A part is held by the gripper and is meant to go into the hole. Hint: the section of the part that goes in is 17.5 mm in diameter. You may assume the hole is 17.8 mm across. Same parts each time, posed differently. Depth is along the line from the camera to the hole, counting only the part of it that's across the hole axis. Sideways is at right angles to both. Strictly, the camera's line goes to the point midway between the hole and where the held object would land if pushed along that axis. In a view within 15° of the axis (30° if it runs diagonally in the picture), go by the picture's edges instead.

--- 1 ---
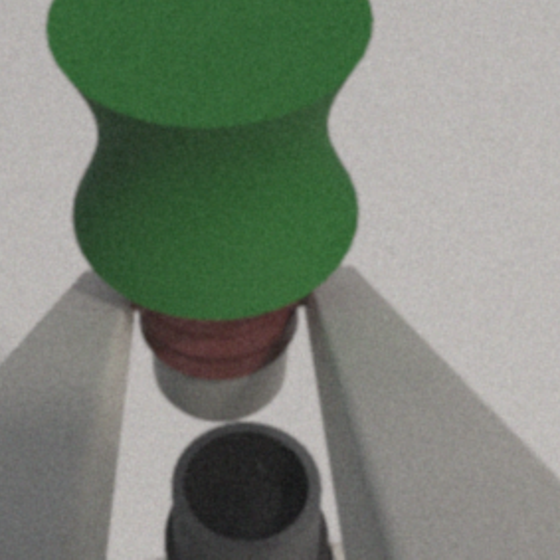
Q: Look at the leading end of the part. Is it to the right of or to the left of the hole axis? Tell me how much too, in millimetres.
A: left, 3.4 mm
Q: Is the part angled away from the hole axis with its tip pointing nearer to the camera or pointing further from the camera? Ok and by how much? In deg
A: further, 3°
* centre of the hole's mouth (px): [246, 484]
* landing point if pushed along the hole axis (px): [222, 471]

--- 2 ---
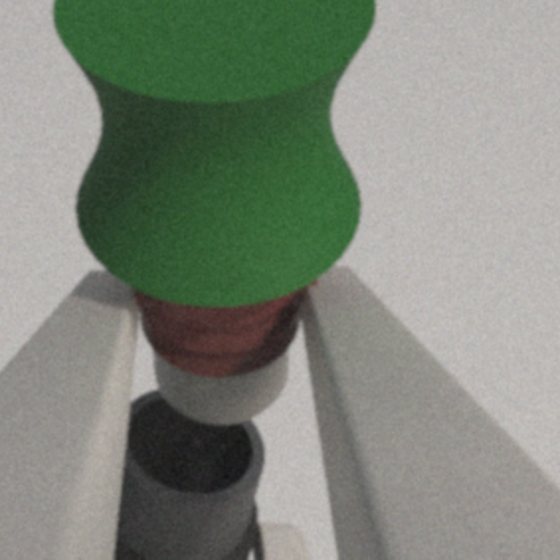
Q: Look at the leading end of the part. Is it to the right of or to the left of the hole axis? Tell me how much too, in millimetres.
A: right, 1.8 mm
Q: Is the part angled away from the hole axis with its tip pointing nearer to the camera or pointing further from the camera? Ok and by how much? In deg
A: further, 10°
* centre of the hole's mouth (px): [190, 442]
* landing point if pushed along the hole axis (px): [200, 458]

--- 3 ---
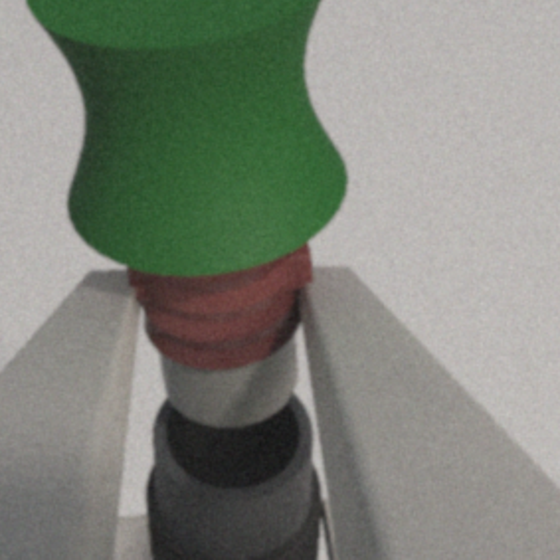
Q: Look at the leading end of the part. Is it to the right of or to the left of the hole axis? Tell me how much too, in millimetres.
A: 0.0 mm
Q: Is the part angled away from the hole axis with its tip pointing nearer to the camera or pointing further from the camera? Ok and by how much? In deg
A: nearer, 5°
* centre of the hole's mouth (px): [232, 431]
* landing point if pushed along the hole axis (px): [232, 420]

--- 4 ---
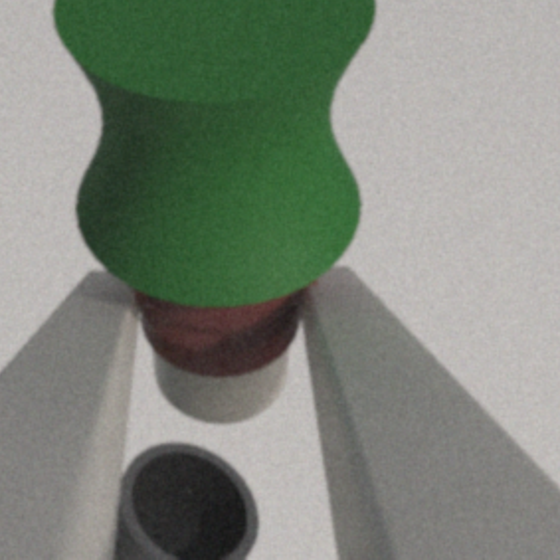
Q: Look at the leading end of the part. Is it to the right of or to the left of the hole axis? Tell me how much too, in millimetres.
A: left, 5.3 mm
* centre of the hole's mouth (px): [190, 505]
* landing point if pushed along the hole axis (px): [153, 494]
